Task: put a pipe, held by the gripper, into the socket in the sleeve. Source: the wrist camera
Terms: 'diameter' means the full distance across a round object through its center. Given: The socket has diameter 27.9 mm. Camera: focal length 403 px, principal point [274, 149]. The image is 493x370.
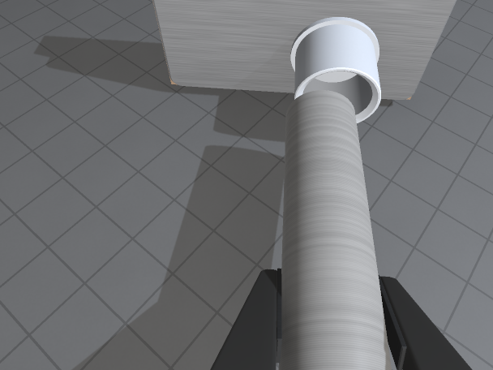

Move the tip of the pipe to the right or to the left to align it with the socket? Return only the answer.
right
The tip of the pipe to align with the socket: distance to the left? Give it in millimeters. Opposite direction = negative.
-6.8
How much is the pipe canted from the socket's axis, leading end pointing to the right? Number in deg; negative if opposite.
-1
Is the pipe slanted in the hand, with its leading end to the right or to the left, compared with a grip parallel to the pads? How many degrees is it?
0 degrees
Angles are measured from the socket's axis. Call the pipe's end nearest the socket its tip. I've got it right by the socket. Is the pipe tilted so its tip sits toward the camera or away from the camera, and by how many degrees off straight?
Tip away from the camera, 6°
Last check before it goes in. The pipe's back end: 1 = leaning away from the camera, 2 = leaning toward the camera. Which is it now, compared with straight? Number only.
2
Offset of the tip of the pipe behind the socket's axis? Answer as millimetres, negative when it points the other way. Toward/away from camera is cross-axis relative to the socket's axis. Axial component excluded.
-1.7
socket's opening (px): [337, 100]
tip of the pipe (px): [320, 117]
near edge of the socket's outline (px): [336, 74]
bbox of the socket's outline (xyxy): [302, 74, 372, 123]
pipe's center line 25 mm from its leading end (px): [323, 166]
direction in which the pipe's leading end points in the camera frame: [0.04, -0.74, 0.67]
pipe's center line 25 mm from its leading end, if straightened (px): [321, 171]
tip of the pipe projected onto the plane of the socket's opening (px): [319, 98]
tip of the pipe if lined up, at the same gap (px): [338, 119]
